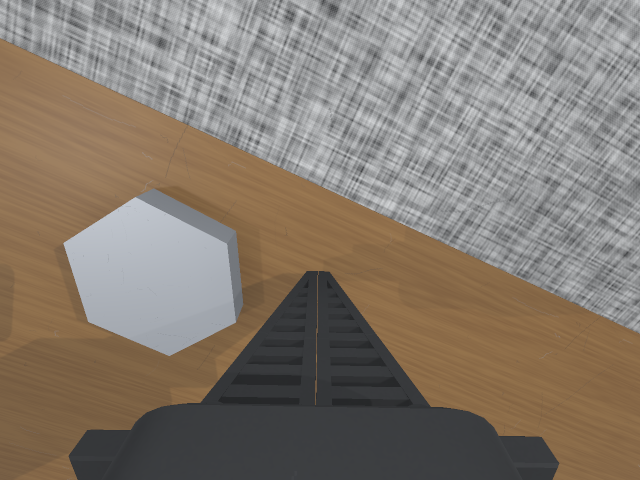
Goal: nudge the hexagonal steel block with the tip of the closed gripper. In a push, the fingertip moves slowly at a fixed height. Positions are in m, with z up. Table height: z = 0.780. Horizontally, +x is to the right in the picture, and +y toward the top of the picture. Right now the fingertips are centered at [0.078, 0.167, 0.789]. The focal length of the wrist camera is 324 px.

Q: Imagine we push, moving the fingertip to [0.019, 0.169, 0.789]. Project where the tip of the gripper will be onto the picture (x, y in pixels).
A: [170, 278]

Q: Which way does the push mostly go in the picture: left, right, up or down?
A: left

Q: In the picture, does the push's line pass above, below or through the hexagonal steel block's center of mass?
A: Through it

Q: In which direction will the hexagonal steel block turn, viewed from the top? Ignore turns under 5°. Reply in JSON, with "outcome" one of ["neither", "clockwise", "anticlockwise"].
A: {"outcome": "neither"}

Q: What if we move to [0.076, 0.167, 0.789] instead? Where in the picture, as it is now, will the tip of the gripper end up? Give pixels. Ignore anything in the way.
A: [311, 282]

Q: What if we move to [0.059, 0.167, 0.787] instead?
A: [270, 279]

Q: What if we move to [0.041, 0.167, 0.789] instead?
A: [224, 282]

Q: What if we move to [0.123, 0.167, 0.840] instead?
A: [489, 378]
